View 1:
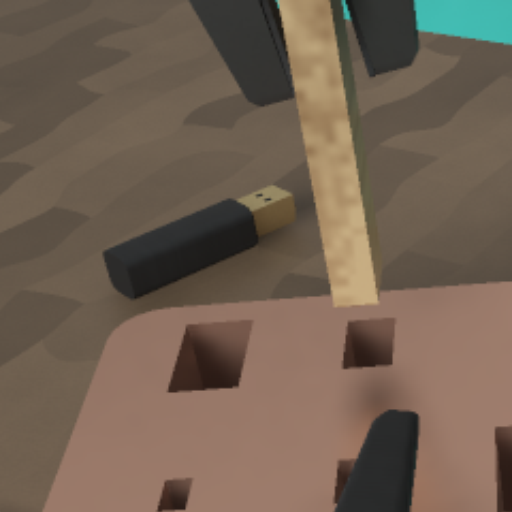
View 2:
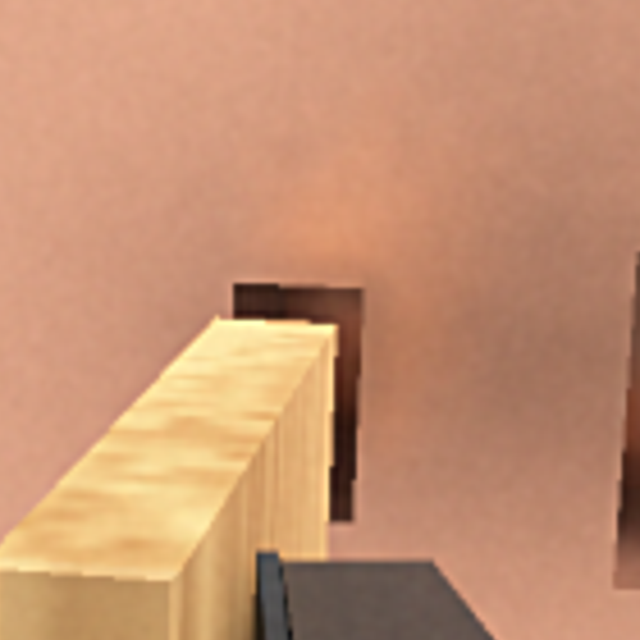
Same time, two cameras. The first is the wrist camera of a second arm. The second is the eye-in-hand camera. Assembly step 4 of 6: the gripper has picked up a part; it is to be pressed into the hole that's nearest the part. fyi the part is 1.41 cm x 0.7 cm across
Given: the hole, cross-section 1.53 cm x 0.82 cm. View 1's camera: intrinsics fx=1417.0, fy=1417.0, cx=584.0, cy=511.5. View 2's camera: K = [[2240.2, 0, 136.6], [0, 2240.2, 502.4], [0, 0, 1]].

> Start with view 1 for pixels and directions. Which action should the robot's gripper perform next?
It's lined up and straight, so guide it straight in.
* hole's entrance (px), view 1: [369, 342]
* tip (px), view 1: [359, 285]
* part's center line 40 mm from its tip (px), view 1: [318, 43]
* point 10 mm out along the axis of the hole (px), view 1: [360, 290]
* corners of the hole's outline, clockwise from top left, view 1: [347, 321], [395, 317], [392, 365], [341, 369]
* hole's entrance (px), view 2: [294, 404]
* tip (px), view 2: [272, 438]
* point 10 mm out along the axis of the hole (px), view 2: [273, 436]
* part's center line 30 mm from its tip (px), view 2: [187, 576]
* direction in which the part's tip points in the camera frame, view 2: [0.19, -0.24, 0.95]
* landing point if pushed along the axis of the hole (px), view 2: [294, 402]
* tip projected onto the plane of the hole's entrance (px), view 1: [369, 342]
